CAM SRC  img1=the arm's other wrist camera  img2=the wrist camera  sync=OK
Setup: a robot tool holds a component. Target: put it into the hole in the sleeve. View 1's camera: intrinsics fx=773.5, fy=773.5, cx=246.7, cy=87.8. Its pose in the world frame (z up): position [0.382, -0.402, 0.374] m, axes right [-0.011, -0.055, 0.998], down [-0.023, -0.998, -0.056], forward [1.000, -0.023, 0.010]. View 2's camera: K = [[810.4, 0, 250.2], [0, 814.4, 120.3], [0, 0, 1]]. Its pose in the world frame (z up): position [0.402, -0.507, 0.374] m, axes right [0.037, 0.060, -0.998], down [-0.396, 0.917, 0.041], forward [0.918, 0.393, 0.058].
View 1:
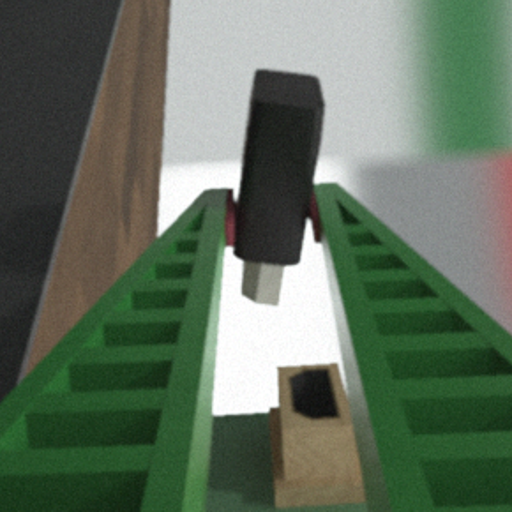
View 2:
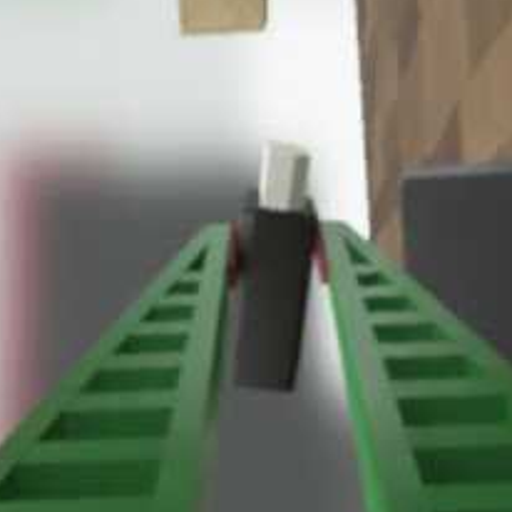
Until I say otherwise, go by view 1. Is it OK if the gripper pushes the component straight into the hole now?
No. Tilt the component's tail end 10.2° to the left and 7.6° away from the viewer, pivoting on its tip. Shift the component 9.5 mm to the right and 2.9 mm toward the viewer. Then push it straight in.
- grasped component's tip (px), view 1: (259, 282)
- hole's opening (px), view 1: (312, 393)
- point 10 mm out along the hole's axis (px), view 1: (310, 347)
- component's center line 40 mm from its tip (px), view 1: (287, 94)
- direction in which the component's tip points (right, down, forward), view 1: [-0.12, 0.94, 0.32]
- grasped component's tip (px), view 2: (288, 148)
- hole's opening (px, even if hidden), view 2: (227, 25)
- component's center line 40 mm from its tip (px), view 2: (260, 359)
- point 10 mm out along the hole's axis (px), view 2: (231, 83)
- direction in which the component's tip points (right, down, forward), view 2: [0.13, -0.99, -0.11]
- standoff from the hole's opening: 23.0 mm
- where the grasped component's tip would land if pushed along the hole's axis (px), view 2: (282, 21)
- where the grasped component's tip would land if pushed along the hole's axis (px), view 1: (265, 386)
